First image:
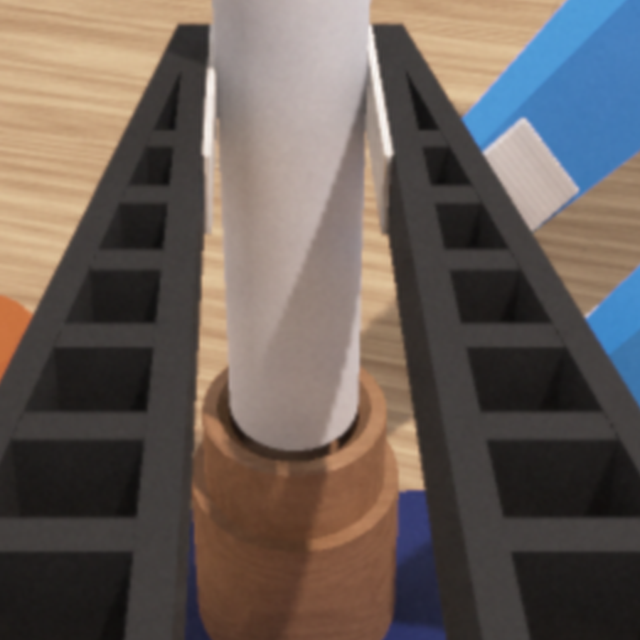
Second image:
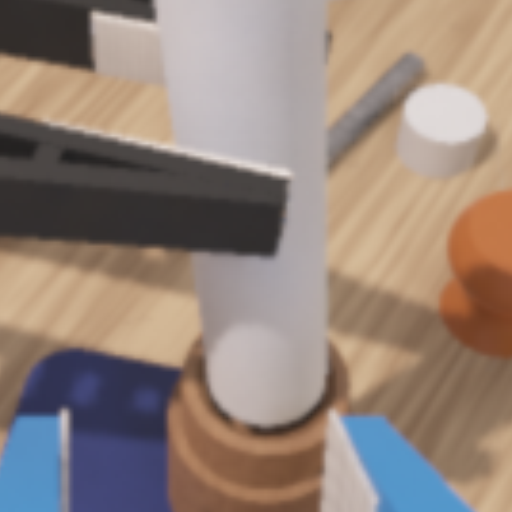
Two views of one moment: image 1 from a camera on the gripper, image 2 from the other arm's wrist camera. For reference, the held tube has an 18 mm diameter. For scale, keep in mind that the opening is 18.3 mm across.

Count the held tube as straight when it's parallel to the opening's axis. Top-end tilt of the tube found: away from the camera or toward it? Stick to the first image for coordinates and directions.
The top end is tilted 6.6° toward the camera.
